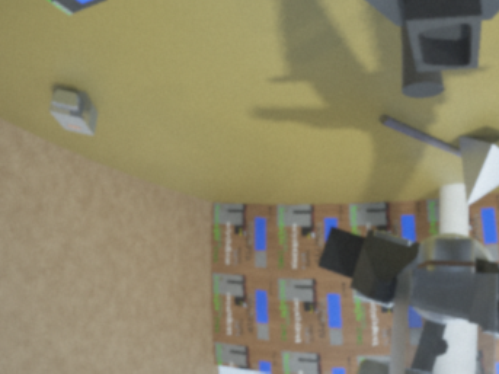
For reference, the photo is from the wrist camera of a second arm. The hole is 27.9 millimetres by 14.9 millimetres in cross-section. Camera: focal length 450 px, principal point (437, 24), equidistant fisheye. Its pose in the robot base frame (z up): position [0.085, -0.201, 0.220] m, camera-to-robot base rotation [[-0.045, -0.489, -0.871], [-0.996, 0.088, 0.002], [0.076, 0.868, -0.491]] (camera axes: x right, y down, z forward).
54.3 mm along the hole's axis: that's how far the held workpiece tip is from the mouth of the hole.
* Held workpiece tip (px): (444, 243)
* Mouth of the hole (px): (445, 47)
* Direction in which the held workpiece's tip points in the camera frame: [0.05, -0.81, 0.58]
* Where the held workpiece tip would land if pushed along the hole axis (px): (435, 70)
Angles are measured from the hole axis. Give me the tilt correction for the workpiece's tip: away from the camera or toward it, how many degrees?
Toward the camera, 6°
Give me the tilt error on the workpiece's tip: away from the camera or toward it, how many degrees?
Away from the camera, 6°
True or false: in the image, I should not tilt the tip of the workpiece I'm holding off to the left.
False
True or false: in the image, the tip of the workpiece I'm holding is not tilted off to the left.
True
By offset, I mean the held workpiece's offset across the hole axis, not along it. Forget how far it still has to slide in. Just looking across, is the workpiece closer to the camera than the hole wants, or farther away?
farther away
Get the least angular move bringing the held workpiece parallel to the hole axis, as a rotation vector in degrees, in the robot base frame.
[6, -7, 0]
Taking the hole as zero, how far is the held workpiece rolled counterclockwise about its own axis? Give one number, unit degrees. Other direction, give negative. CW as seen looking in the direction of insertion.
-15
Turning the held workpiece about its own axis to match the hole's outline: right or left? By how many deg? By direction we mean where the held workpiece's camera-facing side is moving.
Left, 15°
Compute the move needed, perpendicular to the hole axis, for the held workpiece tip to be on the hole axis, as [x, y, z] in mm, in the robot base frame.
[15.5, -3.9, 0.1]
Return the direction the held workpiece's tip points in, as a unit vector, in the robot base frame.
[-0.12, -0.12, -0.99]
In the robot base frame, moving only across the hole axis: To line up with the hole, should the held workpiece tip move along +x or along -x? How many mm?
+x, 15.5 mm
